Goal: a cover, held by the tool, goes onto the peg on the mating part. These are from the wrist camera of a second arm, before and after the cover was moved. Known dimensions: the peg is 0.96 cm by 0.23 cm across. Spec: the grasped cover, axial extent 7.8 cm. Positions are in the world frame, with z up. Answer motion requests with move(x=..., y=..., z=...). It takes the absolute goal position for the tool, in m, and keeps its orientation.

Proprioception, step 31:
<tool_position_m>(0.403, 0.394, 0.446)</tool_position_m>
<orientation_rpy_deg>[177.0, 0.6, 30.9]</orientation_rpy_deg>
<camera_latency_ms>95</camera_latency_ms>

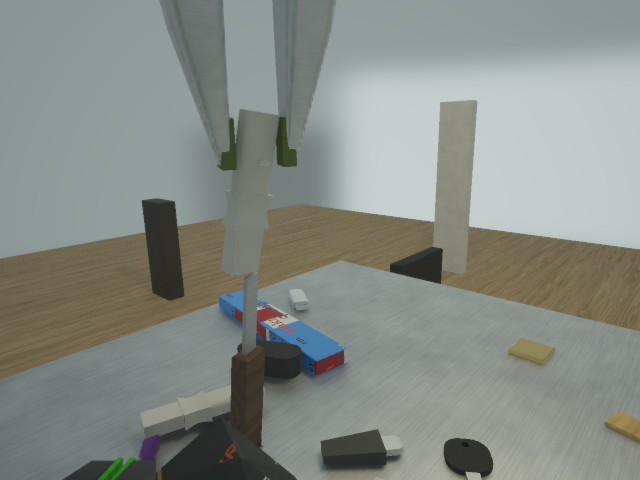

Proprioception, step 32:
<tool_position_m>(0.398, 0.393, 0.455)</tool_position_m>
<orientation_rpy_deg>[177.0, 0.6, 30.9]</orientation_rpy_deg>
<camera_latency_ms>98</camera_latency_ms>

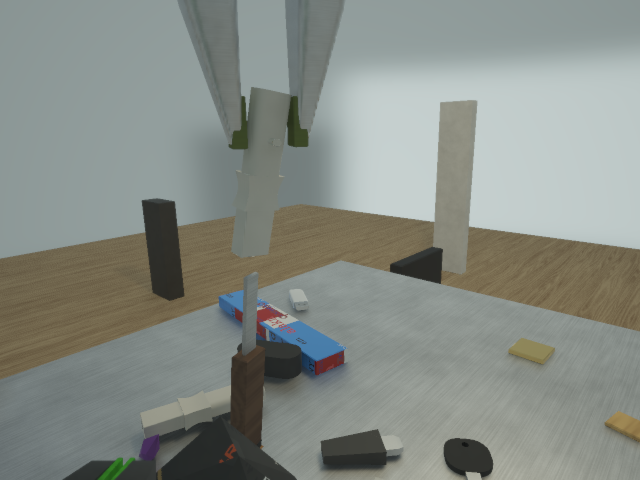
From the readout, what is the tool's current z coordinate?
0.455 m
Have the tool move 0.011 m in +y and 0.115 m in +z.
move(x=0.398, y=0.404, z=0.570)
